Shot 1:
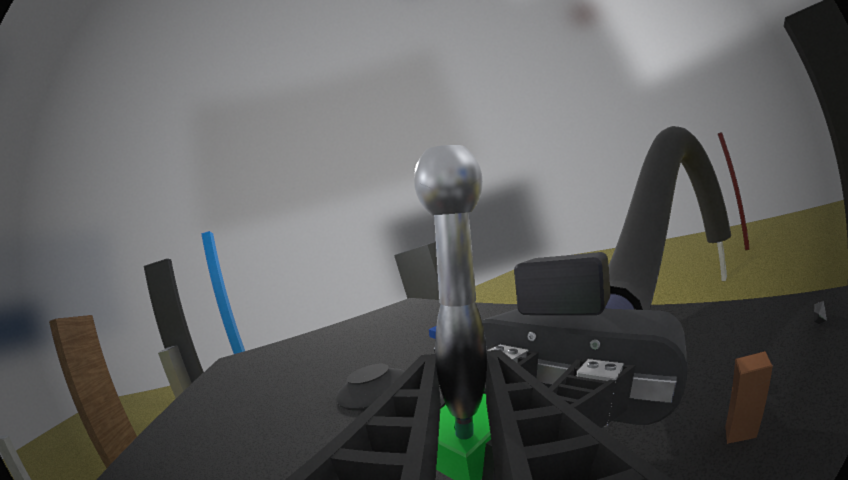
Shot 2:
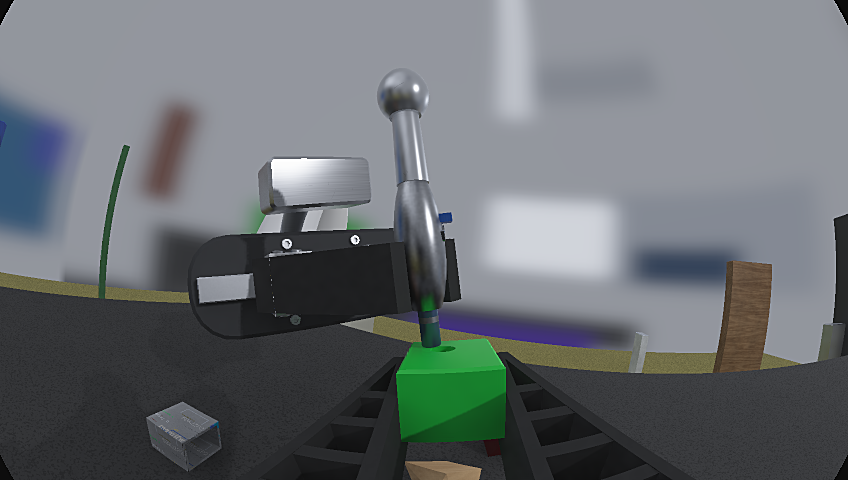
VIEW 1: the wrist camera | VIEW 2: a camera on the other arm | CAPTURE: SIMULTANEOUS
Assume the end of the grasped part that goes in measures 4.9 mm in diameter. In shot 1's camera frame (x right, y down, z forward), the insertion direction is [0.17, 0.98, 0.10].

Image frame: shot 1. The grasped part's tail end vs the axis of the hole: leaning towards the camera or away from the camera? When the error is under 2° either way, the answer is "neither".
neither

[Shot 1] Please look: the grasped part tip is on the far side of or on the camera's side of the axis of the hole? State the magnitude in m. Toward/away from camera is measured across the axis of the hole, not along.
Camera's side, 0.0040 m

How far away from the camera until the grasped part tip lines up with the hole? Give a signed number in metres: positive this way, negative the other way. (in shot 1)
+0.0040

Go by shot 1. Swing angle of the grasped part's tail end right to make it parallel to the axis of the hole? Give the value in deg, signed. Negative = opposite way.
-5

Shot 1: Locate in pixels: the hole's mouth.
(463, 425)

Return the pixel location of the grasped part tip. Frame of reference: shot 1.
(464, 434)

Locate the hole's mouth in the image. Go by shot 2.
(442, 348)

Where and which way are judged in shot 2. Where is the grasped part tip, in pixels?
(431, 345)

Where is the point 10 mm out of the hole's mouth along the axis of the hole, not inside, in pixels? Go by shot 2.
(441, 307)

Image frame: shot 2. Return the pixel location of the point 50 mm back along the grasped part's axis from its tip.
(408, 147)

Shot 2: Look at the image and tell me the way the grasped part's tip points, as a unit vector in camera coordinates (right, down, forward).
[0.12, 0.99, -0.07]

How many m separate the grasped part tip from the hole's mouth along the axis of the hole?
0.0003 m

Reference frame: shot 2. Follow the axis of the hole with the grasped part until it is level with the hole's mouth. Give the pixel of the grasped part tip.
(431, 346)

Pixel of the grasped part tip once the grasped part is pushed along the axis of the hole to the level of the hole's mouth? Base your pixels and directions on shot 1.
(464, 434)

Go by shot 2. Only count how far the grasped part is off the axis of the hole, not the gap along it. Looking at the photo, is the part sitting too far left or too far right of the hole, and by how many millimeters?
Too far left, 2.7 mm
